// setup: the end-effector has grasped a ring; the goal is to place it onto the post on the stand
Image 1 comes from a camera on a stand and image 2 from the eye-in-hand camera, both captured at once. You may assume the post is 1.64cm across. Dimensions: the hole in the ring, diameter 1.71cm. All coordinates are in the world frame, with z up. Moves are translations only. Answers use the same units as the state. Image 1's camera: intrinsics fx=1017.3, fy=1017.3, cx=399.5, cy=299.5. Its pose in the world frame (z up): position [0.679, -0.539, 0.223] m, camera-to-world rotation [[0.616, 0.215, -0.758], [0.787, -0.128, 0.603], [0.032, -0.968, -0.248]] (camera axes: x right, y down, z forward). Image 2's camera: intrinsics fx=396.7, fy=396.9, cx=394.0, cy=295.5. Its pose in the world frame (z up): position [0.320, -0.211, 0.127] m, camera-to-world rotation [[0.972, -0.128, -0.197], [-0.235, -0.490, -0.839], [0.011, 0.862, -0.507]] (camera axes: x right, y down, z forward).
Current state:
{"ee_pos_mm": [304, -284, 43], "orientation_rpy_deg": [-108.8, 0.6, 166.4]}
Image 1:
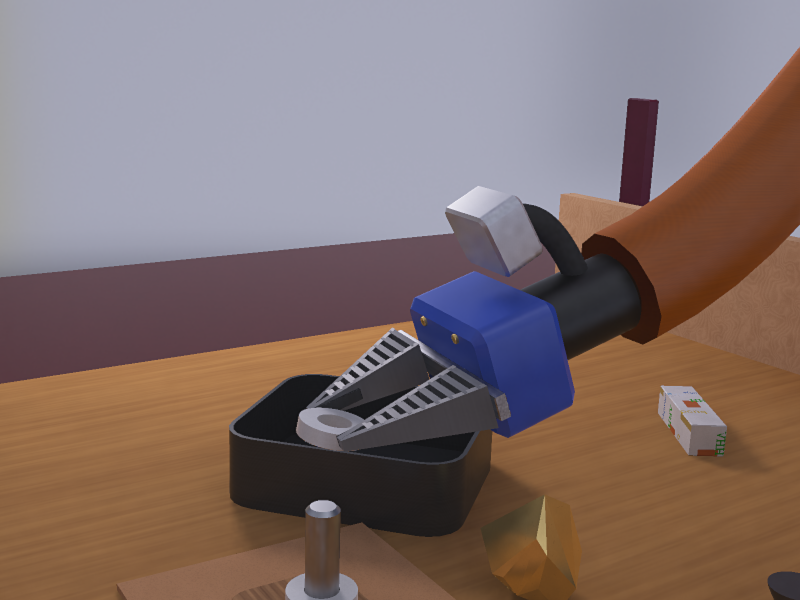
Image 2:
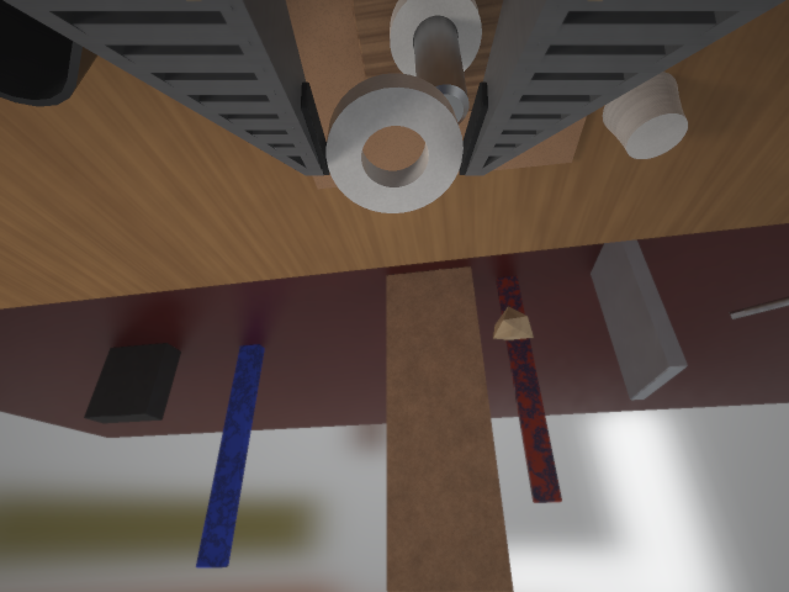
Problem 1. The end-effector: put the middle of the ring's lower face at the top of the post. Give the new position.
[318, -298, 16]
